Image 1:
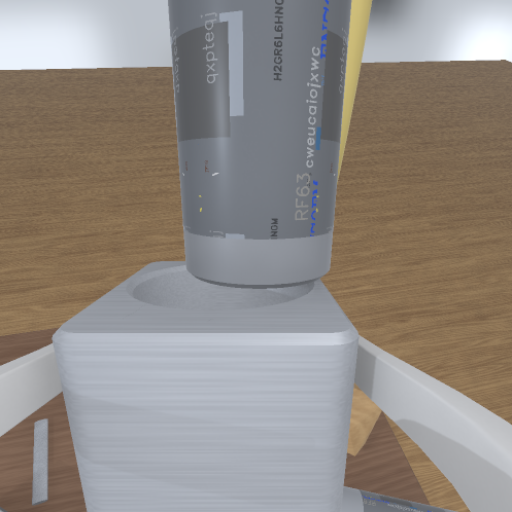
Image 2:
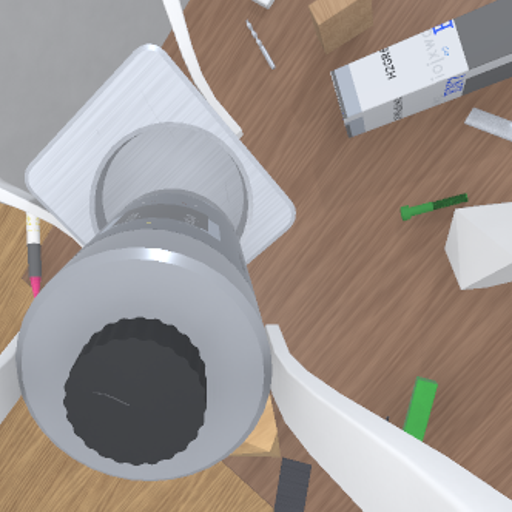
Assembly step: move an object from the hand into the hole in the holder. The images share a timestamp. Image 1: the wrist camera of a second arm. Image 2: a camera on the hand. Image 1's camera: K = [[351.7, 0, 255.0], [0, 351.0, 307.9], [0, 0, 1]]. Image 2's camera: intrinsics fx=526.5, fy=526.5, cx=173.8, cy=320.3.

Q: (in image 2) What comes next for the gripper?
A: Move the object 20 mm up in the image. Then push it straight in.
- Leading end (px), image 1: [257, 269]
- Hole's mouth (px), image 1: [222, 280]
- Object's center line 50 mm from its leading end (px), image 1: [258, 135]
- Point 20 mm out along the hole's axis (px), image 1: [220, 226]
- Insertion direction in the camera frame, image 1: [0.00, 0.95, 0.32]
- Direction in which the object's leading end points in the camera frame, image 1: [0.00, 0.94, 0.35]
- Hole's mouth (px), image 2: [170, 209]
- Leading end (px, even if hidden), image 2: [172, 258]
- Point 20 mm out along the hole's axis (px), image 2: [168, 218]
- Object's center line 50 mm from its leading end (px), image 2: [163, 292]
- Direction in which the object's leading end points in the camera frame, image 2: [0.06, -0.35, 0.94]
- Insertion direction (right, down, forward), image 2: [0.03, -0.37, 0.93]
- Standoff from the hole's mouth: 1 mm
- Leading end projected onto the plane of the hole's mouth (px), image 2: [172, 257]
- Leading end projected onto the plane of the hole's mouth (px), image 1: [257, 271]
